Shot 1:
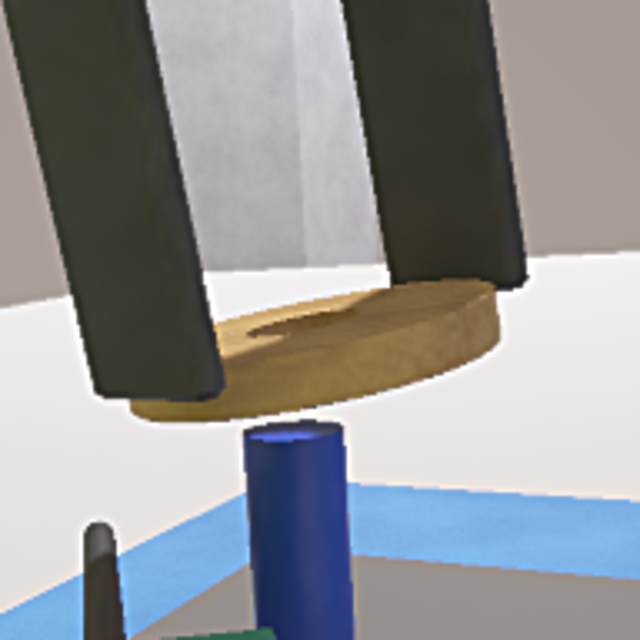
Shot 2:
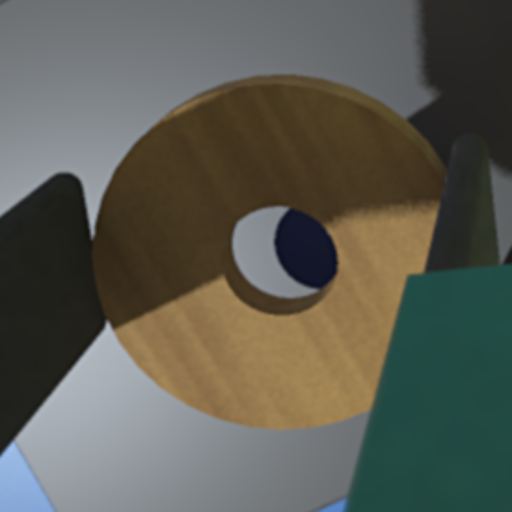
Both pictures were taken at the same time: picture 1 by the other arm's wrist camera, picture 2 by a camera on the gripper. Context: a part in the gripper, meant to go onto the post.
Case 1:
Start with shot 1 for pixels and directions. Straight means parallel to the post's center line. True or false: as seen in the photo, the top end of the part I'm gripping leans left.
True
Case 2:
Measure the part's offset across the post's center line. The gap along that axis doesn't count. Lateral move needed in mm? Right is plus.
-2.4 mm
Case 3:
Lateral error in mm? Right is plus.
2.4 mm
